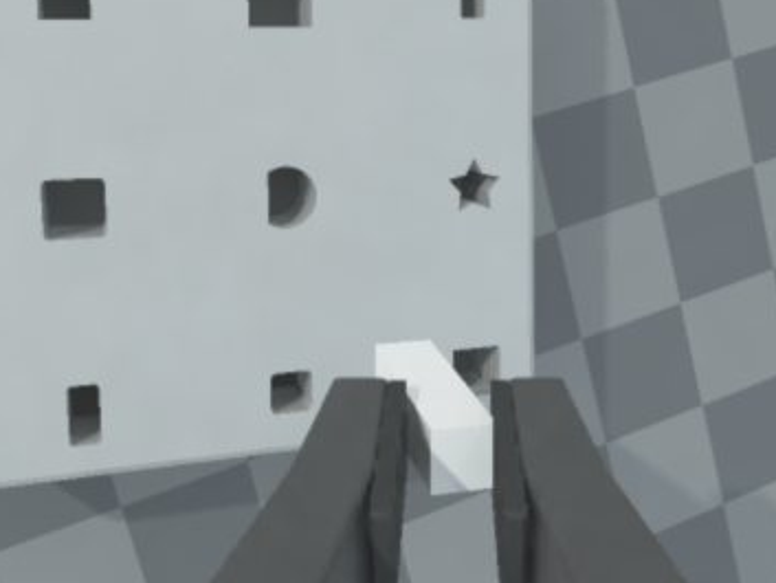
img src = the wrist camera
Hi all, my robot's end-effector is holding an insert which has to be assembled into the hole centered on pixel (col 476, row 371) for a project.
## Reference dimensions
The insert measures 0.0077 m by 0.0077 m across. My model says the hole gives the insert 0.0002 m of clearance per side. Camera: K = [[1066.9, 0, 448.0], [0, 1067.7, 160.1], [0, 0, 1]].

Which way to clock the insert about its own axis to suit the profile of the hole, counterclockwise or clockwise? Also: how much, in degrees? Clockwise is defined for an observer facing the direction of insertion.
0°

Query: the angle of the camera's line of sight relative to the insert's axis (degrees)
23

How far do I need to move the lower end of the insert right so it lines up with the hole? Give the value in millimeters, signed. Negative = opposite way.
18.3

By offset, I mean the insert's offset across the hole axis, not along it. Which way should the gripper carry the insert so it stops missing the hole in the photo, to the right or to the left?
It should carry it to the right.

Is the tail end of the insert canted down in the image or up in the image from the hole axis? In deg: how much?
3° down

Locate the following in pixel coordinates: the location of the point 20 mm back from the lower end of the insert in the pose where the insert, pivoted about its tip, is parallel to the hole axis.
(447, 414)

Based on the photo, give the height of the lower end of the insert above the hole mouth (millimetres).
20.8

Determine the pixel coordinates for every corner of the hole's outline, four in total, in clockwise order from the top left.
(452, 350), (499, 345), (499, 392), (453, 398)

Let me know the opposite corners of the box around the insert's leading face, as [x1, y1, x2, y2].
[375, 340, 429, 397]

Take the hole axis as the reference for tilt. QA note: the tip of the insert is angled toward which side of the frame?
Right

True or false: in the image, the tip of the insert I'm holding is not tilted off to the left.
True

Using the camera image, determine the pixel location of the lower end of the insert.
(403, 368)

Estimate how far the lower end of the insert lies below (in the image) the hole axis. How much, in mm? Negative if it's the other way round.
-8.0

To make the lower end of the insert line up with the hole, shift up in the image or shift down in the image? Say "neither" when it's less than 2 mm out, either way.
down

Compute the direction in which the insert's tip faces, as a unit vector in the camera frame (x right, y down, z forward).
[-0.27, -0.15, 0.95]
